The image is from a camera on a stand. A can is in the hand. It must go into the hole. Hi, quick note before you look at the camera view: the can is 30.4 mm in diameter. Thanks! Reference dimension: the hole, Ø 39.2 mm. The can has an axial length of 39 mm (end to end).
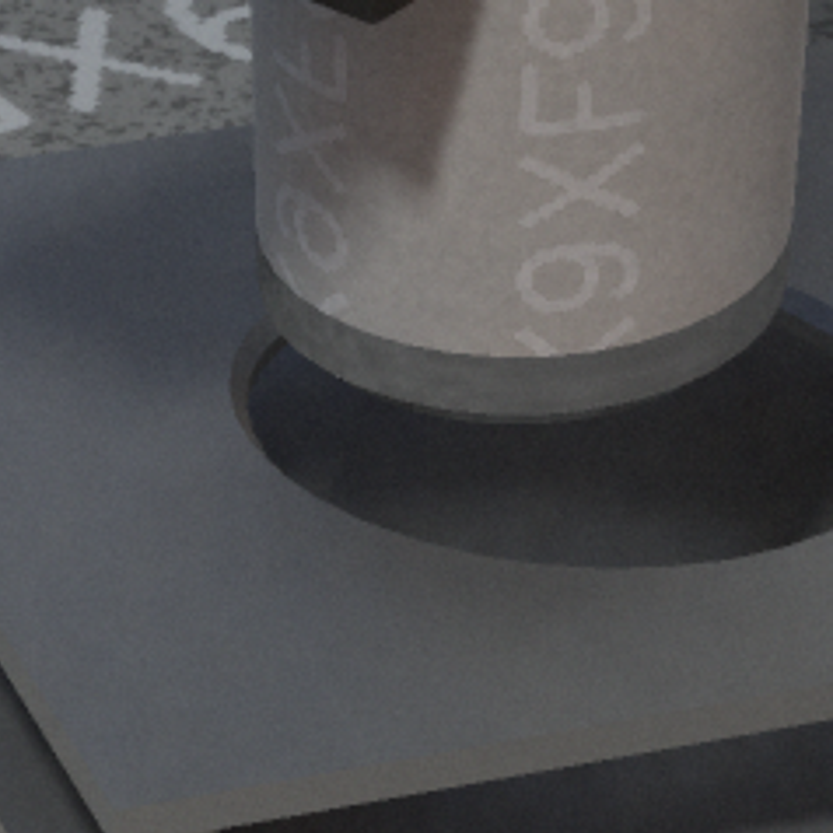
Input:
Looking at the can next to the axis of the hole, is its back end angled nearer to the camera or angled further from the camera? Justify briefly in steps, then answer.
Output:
If it were straight, the can would be seen about 63° from end-on
It's seen about 57° from end-on
Its back end leans 63 - 57 = 6° nearer to the camera, so its lower end points further from the camera
Final answer: nearer

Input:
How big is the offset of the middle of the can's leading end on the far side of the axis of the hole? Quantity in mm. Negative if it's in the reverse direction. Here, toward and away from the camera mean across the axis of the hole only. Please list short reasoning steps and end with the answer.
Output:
Lower end at (518, 296), hole at (573, 392)
Gap along the axis ≈ 7.8 mm
Pushed straight in, it lands at (507, 413)
Its miss has a component of 26.2 px nearer to the camera
Scale that way ≈ 7.91 px/mm
Offset = 26.2 / 7.91 = 3.3 mm
Final answer: -3.3

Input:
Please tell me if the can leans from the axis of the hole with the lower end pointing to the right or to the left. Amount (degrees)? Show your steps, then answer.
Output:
Lower end at (518, 296)
10 mm back along its center line: (522, 148)
If it were straight, that would be at (533, 140)
The difference has a component of 9.9 px to the left
At about 17.71 px/mm, that's 9.9 / 17.71 = 0.6 mm
Its back end leans asin(0.6 / 10) = 3° that way, so its lower end points to the right
Final answer: right, 3°

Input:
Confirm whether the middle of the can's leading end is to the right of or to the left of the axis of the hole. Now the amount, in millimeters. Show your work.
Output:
Lower end at (518, 296), hole at (573, 392)
Gap along the axis ≈ 7.8 mm
Pushed straight in, it lands at (507, 413)
Its miss has a component of 63.2 px to the left
Scale that way ≈ 16.89 px/mm
Offset = 63.2 / 16.89 = 3.7 mm
Final answer: left, 3.7 mm
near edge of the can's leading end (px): (506, 423)
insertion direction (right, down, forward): [0.03, 0.82, 0.57]
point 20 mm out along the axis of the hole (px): (605, 85)
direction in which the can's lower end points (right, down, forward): [0.10, 0.76, 0.64]
